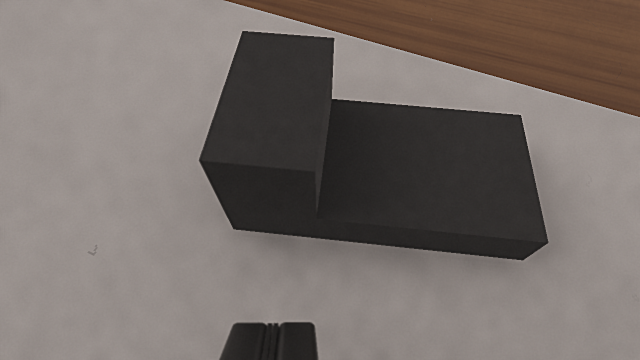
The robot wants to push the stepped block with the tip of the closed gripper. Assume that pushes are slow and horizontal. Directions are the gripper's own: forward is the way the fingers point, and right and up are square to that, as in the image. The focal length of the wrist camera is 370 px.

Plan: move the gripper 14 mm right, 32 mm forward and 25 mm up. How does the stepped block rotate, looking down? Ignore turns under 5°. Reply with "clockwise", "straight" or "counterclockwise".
straight

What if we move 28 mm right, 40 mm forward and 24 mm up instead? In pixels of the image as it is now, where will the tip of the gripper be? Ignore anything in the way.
(377, 173)

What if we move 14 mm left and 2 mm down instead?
(214, 344)
